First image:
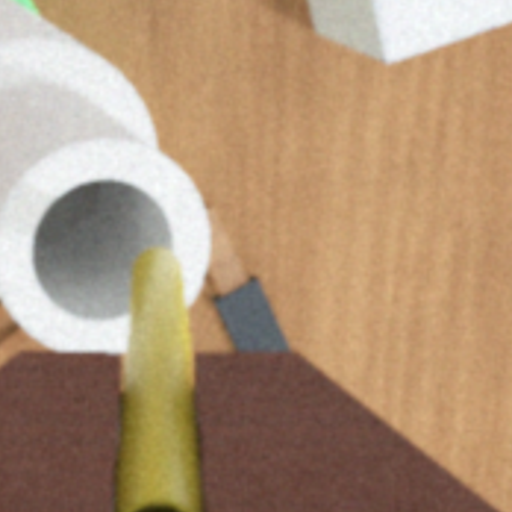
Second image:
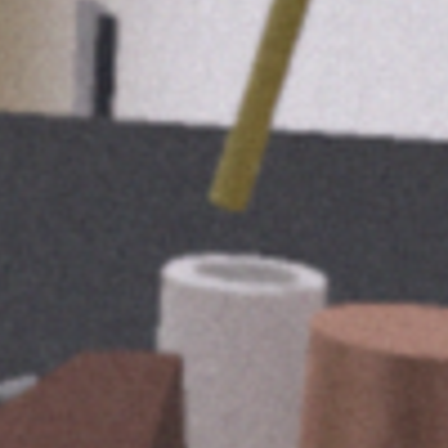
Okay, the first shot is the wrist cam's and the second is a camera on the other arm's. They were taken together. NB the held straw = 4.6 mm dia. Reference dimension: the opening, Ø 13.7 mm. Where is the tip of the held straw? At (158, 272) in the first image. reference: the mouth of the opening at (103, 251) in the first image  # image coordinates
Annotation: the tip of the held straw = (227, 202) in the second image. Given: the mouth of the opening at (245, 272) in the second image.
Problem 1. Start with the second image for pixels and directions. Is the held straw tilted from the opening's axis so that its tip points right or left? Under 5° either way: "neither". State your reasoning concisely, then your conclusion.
Tip at (227, 202)
20 mm back along its center line: (275, 52)
If it were straight, that would be at (239, 40)
The difference has a component of 36.6 px right
At about 8.25 px/mm, that's 36.6 / 8.25 = 4.4 mm
Its back end leans asin(4.4 / 20) = 13° that way, so its tip points left
Answer: left
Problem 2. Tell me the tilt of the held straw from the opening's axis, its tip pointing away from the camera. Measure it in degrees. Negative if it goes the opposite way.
10
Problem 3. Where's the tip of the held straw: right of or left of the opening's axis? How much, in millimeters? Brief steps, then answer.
Tip at (227, 202), opening at (245, 272)
Gap along the axis ≈ 8.5 mm
Pushed straight in, it lands at (223, 269)
Its miss has a component of 22.5 px left
Scale that way ≈ 7.91 px/mm
Offset = 22.5 / 7.91 = 2.8 mm
Answer: 2.8 mm left
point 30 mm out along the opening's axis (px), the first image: (193, 347)
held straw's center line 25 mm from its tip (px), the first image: (158, 329)
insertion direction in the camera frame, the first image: [-0.27, -0.35, 0.90]
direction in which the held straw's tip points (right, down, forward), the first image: [-0.01, -0.27, 0.96]
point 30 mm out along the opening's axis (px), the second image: (263, 30)
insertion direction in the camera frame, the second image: [-0.09, 0.95, 0.29]
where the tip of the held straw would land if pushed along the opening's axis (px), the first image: (134, 248)
